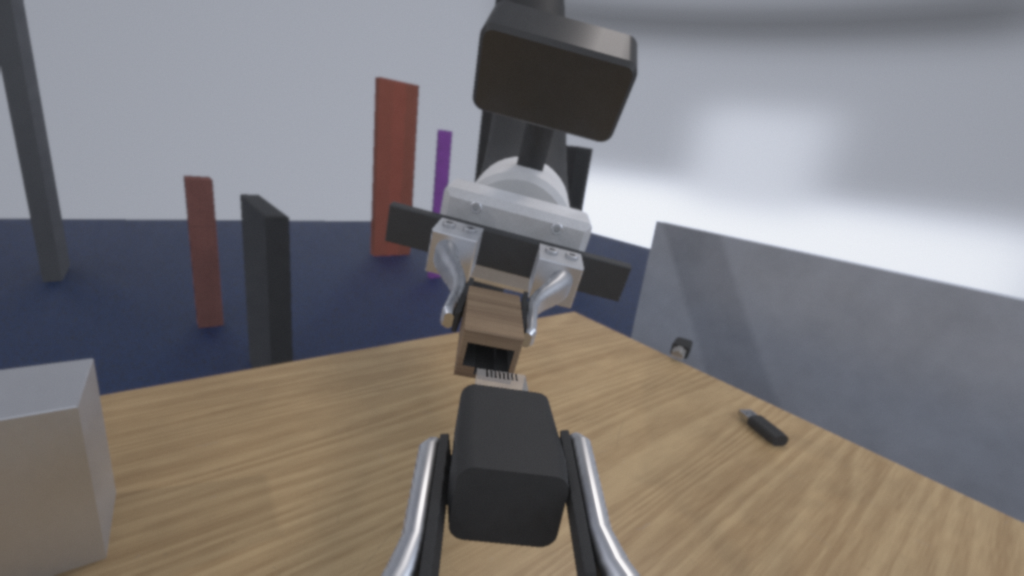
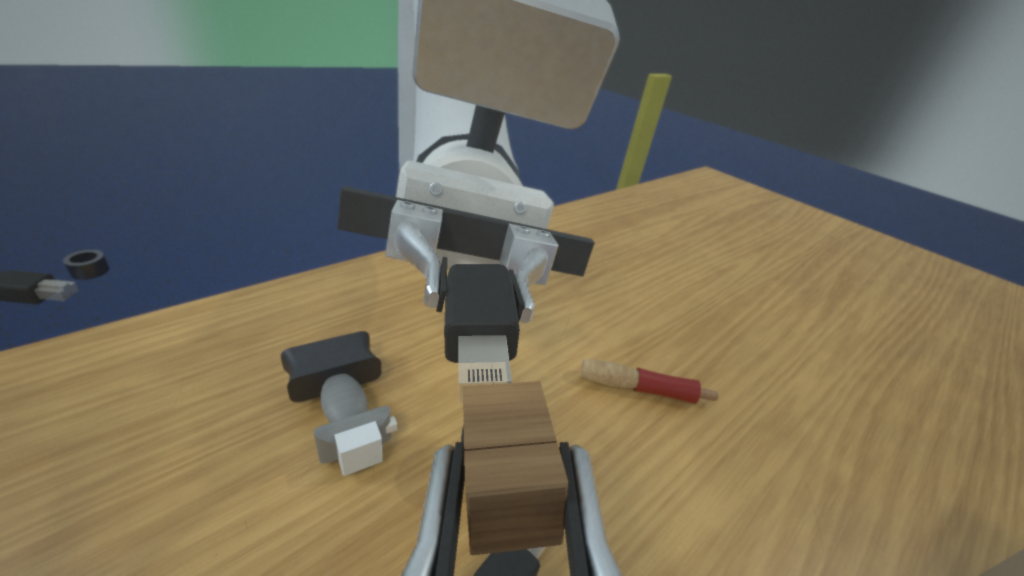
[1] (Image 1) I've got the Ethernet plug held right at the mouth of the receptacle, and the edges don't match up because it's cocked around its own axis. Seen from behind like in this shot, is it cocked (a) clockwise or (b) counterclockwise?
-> b

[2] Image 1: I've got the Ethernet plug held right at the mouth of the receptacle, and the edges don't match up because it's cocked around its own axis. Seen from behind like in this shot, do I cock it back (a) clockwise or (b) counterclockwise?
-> a

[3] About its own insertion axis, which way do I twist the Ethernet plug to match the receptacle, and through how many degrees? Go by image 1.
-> Clockwise, through 3 degrees.

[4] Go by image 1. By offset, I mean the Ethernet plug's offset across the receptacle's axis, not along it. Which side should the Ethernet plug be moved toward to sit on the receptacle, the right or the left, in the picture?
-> left

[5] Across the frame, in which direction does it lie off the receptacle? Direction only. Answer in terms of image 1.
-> right

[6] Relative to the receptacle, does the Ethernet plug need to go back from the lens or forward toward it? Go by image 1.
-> Forward toward the lens, 2 mm.

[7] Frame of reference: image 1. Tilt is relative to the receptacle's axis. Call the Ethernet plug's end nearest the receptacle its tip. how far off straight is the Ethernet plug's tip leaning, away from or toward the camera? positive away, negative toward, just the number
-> +11°
